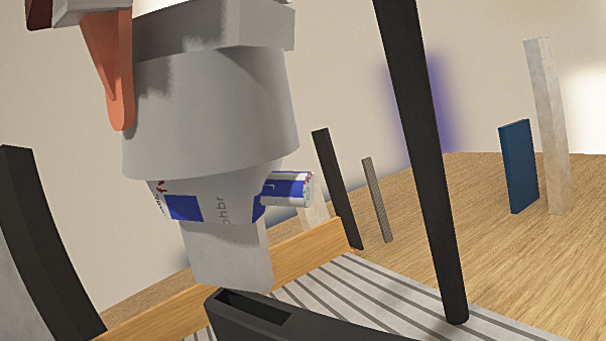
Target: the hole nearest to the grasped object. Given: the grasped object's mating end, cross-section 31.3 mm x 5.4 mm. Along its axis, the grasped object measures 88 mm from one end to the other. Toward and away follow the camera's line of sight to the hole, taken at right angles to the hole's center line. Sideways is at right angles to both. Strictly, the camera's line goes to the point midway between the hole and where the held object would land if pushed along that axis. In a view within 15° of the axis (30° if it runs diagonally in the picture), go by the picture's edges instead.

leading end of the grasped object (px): (233, 284)
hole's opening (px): (250, 306)
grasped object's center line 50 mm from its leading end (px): (207, 143)
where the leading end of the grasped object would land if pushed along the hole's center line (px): (238, 301)
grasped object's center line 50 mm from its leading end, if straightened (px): (205, 143)

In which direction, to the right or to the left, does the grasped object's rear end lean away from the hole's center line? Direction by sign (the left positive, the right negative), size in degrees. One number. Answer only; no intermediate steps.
-0.5

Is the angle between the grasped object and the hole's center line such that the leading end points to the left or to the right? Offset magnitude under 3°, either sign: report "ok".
ok

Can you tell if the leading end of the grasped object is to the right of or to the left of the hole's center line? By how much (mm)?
left, 3.6 mm

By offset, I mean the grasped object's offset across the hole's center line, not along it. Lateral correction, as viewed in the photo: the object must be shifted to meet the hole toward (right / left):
Right

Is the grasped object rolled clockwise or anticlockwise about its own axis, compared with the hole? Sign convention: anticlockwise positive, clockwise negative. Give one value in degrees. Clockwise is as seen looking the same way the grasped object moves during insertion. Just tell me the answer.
14.3

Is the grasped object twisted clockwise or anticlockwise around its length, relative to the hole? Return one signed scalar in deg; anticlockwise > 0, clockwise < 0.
14.3

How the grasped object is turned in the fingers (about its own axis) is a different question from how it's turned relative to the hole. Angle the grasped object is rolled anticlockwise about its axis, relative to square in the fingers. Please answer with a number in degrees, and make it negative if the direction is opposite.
14.3

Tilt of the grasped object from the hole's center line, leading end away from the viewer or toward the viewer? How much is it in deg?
toward, 0.4°

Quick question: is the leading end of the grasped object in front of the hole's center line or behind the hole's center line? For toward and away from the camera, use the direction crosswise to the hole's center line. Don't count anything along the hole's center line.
behind

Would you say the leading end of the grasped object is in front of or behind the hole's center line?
behind
